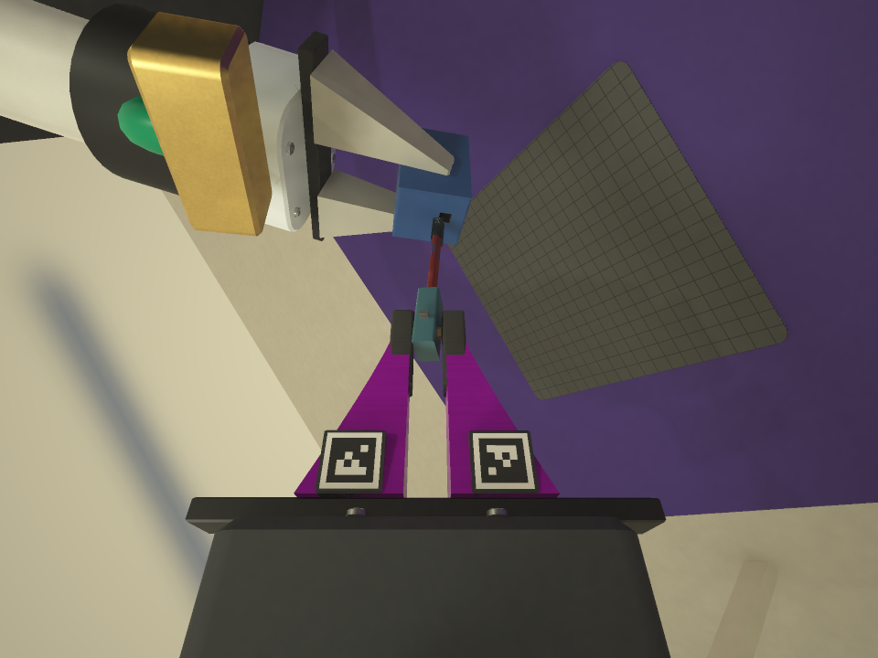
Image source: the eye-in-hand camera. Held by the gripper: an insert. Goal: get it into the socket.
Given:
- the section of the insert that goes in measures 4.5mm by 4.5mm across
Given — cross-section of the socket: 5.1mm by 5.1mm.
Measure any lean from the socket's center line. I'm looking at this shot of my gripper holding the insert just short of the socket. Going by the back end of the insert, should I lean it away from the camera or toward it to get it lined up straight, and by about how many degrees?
Away from the camera, 3°

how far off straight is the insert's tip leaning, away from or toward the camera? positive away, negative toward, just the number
+3°

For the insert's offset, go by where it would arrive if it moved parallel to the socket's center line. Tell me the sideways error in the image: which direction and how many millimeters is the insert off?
Left, 2.6 mm

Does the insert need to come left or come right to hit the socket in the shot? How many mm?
Right, 2.6 mm

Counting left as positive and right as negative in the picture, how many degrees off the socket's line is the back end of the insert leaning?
4°

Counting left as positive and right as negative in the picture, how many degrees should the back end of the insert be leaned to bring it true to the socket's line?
-4°

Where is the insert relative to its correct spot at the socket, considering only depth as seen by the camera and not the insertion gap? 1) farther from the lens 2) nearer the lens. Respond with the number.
1

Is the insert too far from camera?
Yes
